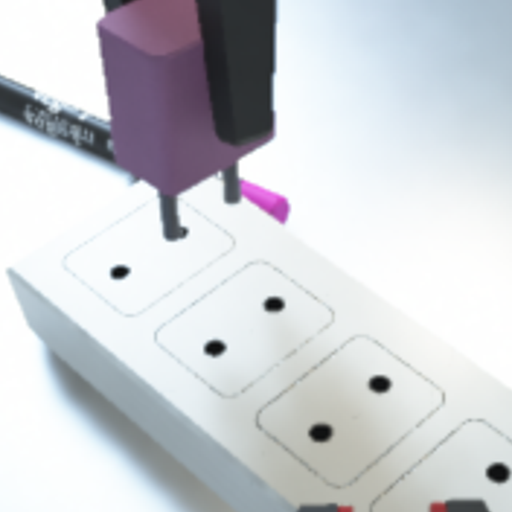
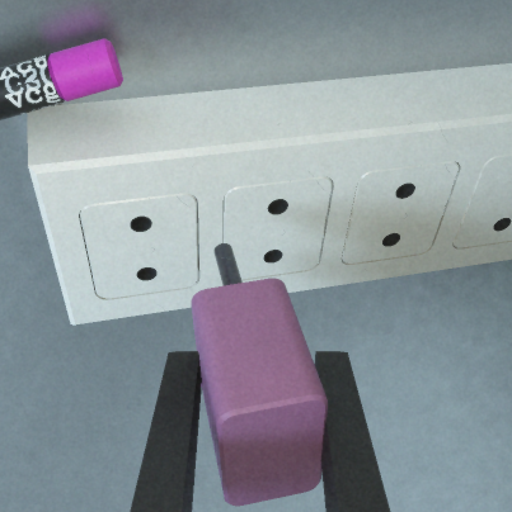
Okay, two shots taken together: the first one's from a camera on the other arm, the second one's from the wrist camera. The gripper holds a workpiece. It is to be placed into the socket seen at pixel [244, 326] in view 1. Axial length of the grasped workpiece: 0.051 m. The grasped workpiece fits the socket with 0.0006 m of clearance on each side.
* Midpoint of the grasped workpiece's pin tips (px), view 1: [202, 219]
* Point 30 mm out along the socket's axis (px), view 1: [229, 233]
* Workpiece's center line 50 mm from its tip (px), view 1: [186, 15]
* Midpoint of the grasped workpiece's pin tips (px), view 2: [224, 278]
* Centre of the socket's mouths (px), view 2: [275, 232]
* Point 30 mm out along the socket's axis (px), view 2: [305, 318]
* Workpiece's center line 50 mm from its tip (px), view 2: [272, 452]
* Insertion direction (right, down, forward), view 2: [-0.22, -0.75, 0.63]
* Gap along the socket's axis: 18.6 mm
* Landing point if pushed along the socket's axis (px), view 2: [210, 225]
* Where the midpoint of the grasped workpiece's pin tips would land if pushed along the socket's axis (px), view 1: [213, 275]
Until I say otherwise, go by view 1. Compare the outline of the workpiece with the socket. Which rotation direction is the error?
Counterclockwise
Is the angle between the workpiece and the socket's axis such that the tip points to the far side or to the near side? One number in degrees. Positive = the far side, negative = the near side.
-4
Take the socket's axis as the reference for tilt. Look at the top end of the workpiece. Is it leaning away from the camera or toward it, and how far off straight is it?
Away from the camera, 4 degrees
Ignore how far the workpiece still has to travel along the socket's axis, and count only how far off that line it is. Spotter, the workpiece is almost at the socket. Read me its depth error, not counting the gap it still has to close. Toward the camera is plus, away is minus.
-18.0 mm
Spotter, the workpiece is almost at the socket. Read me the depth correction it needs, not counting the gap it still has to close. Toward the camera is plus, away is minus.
+18.0 mm
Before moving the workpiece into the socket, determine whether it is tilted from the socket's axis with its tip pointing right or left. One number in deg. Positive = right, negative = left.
-5
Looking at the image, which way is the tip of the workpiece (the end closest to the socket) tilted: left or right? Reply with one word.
left
